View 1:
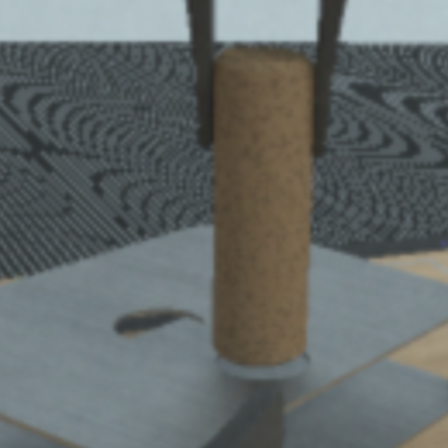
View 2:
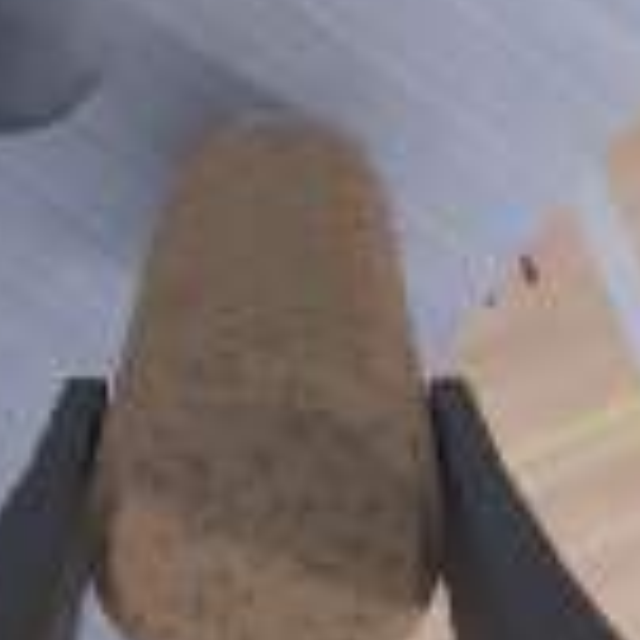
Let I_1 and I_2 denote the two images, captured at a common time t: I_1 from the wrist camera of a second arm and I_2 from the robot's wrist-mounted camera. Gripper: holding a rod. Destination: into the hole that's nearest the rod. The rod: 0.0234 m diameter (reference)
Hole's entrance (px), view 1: (263, 360)
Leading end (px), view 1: (260, 351)
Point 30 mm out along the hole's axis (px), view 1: (266, 250)
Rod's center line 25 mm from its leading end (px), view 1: (261, 260)
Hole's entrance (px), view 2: (284, 227)
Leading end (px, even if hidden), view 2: (275, 232)
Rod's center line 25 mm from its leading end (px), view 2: (273, 306)
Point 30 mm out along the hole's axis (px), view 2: (286, 314)
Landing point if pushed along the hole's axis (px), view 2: (275, 227)
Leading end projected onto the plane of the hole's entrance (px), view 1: (259, 360)
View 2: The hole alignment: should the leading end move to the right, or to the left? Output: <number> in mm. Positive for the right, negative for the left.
1
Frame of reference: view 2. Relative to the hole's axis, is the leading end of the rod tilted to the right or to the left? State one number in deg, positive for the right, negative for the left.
1
